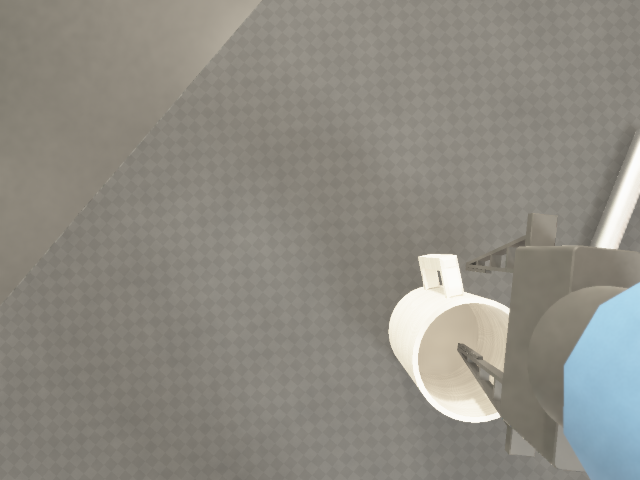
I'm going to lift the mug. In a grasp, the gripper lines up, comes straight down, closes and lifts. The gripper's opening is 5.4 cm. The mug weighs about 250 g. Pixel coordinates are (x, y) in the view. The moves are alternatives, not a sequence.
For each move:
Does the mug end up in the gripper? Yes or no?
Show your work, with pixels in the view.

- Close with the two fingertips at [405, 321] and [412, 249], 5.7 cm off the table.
Way in: a finger hits the mug at [417, 335].
Answer: No

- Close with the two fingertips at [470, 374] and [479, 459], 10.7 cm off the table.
Way in: clear.
Between the pads: nothing. They close 0.6 cm short of it.
Answer: No

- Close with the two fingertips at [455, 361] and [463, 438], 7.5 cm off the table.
Way in: clear.
The fingers overlap it by 2.6 cm from their tips.
Width at the pads: 0.3 cm
Once gripped, the pads press on it head-on.
Weight: about 250 g
Center of mass: [447, 333], 4.5 cm horizontally from the middle of where it's gripped
The pads can hold that.
Answer: Yes

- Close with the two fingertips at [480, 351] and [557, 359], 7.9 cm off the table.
Way in: clear.
The fingers overlap it by 2.2 cm from their tips.
Width at the pads: 0.3 cm
Once gripped, the pads press on it head-on.
Weight: about 250 g
Center of mass: [447, 333], 4.1 cm horizontally from the middle of where it's gripped
The pads can hold that.
Answer: Yes

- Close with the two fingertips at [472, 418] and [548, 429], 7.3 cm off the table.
Way in: clear.
Between the pads: nothing. They close 0.6 cm to the side of it.
Answer: No

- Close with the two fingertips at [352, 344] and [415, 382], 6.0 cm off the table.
Way in: a finger hits the mug at [432, 400].
Answer: No
